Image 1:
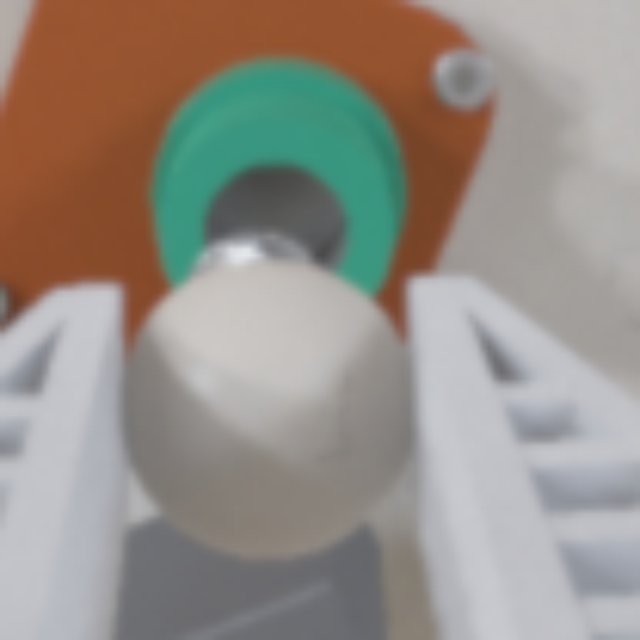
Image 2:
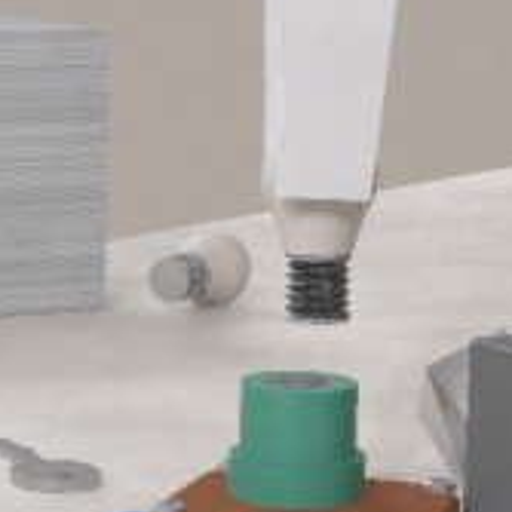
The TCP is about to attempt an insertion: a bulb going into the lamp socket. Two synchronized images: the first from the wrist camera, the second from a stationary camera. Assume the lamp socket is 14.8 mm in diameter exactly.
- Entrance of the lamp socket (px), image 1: (275, 233)
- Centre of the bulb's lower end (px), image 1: (255, 300)
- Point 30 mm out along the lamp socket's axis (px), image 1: (267, 327)
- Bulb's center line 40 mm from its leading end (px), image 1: (273, 462)
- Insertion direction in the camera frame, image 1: [0.02, -0.24, 0.97]
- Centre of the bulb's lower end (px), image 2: (317, 321)
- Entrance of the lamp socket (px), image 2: (299, 381)
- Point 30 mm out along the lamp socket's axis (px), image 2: (303, 236)
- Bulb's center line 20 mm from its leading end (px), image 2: (318, 223)
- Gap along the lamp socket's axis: 13 mm
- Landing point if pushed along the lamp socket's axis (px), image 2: (315, 382)
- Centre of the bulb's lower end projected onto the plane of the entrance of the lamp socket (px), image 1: (259, 261)

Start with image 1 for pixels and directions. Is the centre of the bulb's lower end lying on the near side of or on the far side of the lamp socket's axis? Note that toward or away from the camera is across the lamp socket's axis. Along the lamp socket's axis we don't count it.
Far side

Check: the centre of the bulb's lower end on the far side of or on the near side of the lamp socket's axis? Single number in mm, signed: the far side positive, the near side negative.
3

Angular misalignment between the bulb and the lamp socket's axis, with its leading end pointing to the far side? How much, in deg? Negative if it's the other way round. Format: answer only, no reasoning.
1

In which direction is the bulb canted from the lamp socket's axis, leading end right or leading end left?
Left

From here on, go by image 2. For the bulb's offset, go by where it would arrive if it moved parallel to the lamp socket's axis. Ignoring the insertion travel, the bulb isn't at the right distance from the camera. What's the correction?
Move it farther from the camera.

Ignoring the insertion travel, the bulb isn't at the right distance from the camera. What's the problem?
It's too close to the camera.
